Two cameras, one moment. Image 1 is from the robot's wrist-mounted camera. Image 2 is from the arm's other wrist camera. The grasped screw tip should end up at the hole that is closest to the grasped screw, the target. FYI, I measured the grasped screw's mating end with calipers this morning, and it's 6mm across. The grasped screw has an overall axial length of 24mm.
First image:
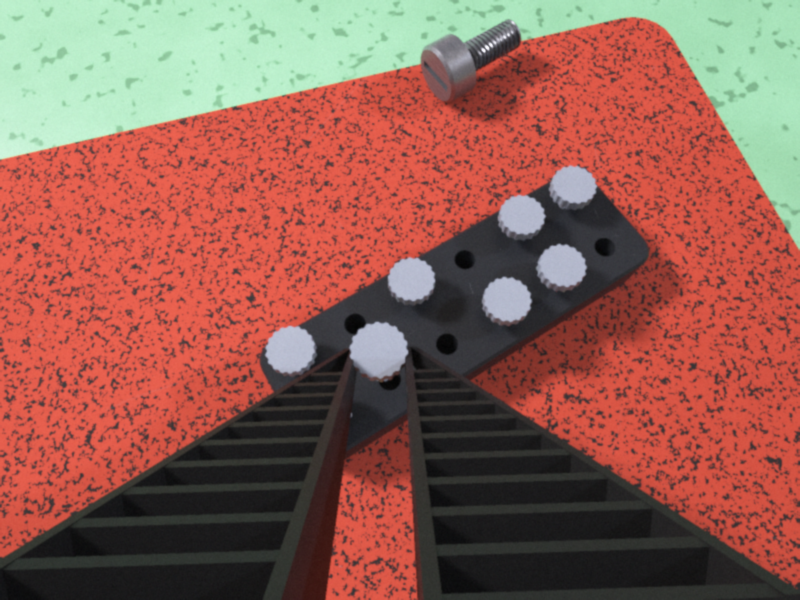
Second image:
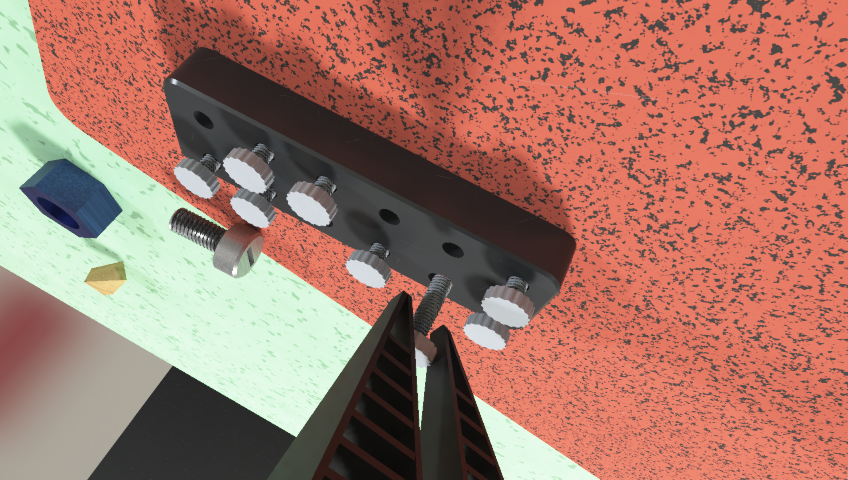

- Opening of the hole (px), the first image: (389, 379)
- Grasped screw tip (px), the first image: (382, 372)
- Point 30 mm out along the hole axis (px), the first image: (386, 353)
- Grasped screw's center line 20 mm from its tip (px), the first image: (379, 353)
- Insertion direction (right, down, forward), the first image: [0.01, 0.35, 0.94]
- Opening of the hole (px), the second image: (452, 250)
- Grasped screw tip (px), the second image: (443, 280)
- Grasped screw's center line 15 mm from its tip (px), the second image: (420, 324)
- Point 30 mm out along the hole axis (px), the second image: (407, 336)
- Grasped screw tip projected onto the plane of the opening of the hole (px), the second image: (457, 254)
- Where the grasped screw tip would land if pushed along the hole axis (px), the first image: (383, 379)
